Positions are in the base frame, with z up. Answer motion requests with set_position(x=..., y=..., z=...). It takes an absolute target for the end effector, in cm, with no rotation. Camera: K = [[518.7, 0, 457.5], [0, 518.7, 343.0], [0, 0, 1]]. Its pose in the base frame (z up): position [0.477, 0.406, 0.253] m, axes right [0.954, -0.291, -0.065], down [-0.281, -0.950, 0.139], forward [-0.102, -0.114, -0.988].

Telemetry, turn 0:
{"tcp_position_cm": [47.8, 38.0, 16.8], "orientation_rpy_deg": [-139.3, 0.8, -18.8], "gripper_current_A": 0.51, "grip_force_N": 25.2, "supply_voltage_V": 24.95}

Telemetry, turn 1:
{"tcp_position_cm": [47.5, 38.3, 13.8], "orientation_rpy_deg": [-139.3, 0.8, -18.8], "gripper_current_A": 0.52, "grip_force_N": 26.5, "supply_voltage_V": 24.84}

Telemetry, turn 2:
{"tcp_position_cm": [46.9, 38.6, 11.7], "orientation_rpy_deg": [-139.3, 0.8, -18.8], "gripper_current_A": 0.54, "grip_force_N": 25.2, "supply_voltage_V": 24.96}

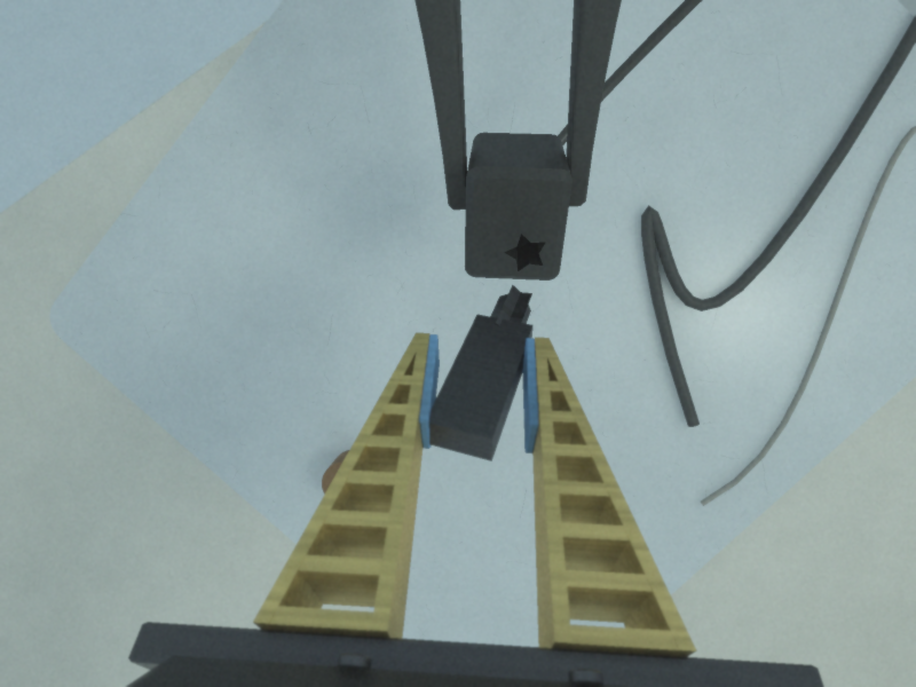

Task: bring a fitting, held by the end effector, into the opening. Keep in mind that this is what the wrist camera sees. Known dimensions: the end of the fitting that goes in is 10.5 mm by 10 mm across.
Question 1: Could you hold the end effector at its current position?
set_position(x=46.9, y=38.6, z=11.7)
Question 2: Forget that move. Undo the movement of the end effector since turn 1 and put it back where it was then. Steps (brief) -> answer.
Now at [46.9, 38.6, 11.7]
Move by [0.6, -0.3, 2.1]
x: 46.9 + 0.6 = 47.5
y: 38.6 - 0.3 = 38.3
z: 11.7 + 2.1 = 13.8
Answer: set_position(x=47.5, y=38.3, z=13.8)
